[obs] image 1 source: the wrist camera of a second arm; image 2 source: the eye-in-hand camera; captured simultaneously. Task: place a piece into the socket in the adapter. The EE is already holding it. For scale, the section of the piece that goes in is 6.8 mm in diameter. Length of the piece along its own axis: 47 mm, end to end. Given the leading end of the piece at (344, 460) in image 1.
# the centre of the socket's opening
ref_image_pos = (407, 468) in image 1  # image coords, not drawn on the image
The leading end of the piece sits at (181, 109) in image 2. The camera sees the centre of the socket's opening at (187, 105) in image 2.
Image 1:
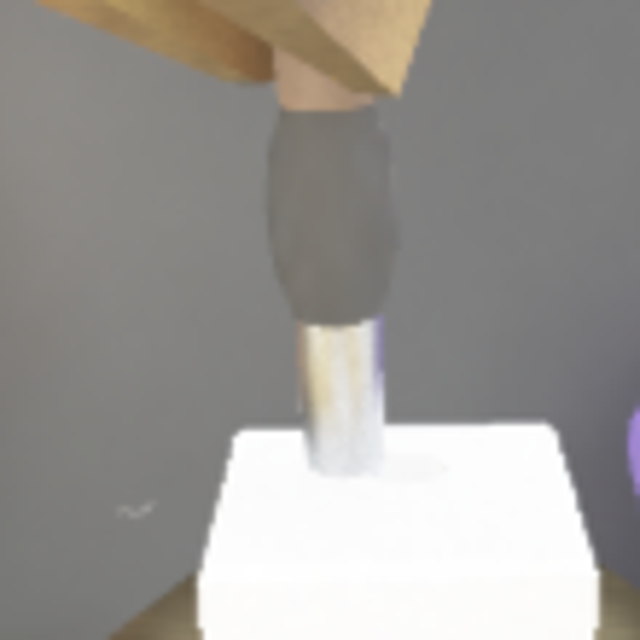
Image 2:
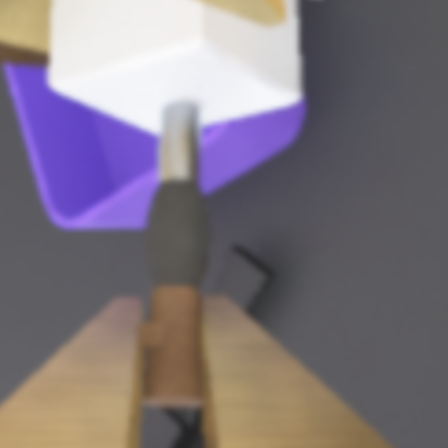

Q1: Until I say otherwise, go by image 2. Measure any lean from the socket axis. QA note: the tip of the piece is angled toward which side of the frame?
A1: Right

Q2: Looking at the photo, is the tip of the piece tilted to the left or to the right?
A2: To the right.

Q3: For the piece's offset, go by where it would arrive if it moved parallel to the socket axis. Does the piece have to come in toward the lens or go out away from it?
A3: out

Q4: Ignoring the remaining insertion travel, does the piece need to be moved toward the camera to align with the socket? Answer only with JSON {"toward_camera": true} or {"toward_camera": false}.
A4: {"toward_camera": false}

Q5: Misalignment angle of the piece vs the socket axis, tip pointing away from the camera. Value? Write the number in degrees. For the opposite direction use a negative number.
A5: +4.4

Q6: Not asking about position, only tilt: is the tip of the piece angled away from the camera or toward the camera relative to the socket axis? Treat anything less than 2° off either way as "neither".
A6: away
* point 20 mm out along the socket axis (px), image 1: (403, 254)
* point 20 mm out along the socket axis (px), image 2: (189, 215)
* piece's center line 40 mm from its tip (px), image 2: (173, 354)
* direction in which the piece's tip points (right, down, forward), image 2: [0.02, -0.93, 0.36]
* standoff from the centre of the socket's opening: 4.8 mm
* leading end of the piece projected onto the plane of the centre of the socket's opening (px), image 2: (180, 81)
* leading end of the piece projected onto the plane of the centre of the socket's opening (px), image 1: (346, 513)

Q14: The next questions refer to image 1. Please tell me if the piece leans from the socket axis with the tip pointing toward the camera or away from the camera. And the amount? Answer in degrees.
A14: away, 4.8°
